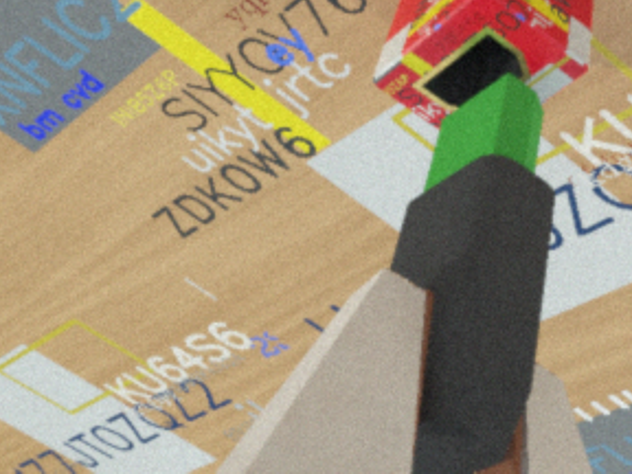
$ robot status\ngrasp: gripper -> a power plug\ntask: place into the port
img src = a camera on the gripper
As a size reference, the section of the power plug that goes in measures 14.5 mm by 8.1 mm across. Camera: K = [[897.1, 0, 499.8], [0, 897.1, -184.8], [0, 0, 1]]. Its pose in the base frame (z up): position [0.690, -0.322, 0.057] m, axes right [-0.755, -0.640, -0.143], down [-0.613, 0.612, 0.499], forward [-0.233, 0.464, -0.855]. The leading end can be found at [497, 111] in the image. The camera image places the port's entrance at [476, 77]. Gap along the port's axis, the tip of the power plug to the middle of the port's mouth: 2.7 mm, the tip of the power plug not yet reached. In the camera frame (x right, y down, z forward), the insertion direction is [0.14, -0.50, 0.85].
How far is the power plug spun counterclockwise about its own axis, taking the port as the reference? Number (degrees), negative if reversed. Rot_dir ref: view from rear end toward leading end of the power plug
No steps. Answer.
0
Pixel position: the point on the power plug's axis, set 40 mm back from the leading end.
[431, 437]
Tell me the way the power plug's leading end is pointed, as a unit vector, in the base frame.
[0.01, -0.04, -1.00]
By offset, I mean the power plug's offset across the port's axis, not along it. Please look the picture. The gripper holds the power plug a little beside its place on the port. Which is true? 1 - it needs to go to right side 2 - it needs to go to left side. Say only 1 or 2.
2
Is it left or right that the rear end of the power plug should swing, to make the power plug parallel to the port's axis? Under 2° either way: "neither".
neither
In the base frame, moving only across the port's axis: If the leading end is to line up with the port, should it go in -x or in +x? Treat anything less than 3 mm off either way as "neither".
+x
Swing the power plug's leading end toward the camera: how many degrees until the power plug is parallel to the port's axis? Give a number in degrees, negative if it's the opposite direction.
-2
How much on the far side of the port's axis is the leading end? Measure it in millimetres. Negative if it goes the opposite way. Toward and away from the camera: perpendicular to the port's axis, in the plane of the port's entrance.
2.7
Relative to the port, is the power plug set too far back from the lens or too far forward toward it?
Too far back from the lens, 2.7 mm.
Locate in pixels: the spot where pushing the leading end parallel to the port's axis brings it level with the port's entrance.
[500, 96]
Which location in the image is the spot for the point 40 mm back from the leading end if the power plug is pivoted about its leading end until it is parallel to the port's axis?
[438, 431]
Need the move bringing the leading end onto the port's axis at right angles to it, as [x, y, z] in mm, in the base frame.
[4.5, -0.3, 0.0]
